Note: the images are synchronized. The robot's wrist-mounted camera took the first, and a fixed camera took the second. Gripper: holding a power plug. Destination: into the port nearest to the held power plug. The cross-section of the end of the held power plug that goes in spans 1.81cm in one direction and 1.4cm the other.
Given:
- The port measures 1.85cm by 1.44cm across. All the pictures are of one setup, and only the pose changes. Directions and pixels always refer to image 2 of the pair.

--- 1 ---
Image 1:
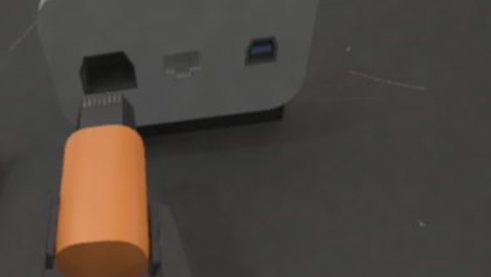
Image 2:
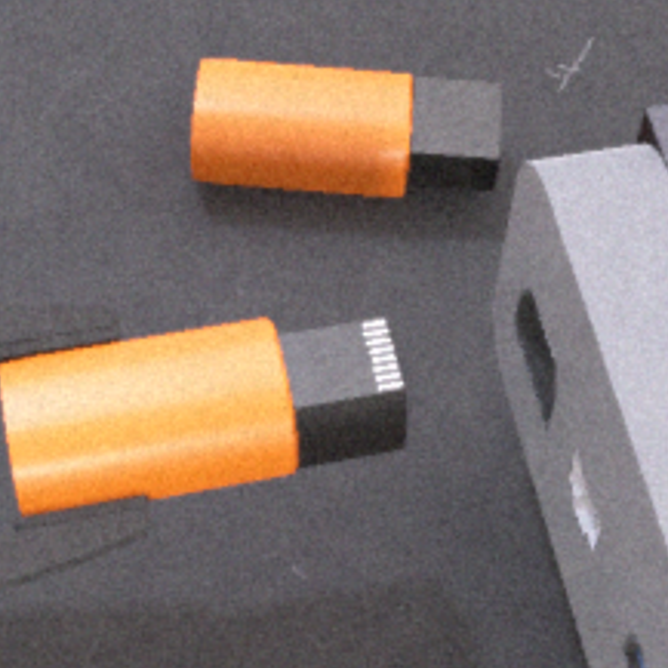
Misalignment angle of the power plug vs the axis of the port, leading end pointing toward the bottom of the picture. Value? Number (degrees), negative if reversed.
0.0
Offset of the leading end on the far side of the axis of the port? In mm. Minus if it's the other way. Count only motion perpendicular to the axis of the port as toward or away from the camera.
-0.1
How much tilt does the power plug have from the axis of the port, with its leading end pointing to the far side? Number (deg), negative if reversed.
-0.1
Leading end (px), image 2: [394, 375]
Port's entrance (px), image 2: [536, 351]
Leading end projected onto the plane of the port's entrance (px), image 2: [536, 351]
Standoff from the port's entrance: 22.7 mm

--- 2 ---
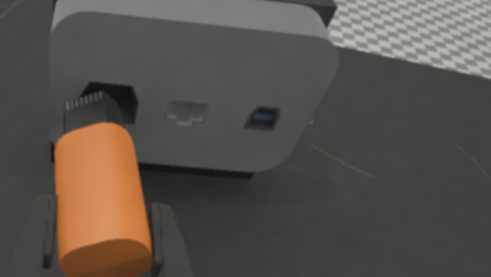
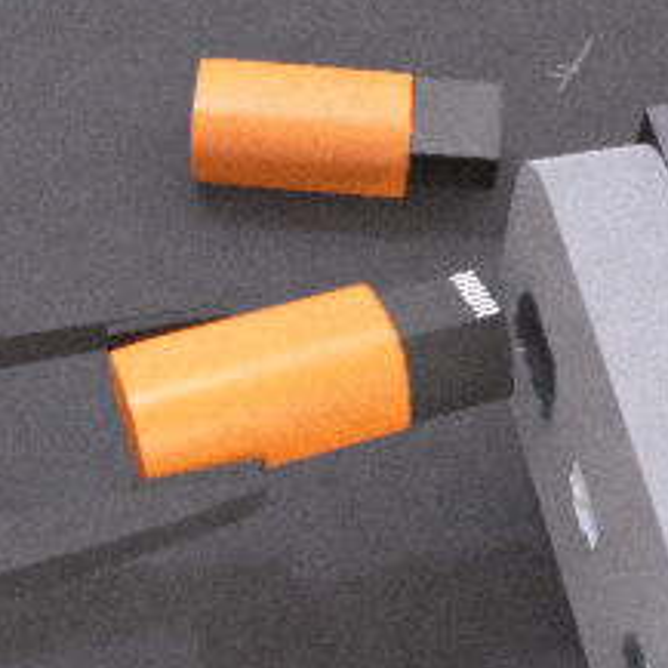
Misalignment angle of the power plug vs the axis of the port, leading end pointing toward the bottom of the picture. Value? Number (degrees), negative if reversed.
-5.3
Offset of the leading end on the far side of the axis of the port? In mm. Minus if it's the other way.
2.8
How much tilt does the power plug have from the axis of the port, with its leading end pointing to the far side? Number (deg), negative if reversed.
2.9
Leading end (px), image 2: [491, 327]
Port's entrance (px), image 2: [536, 351]
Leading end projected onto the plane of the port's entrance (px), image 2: [526, 321]
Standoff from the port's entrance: 5.8 mm
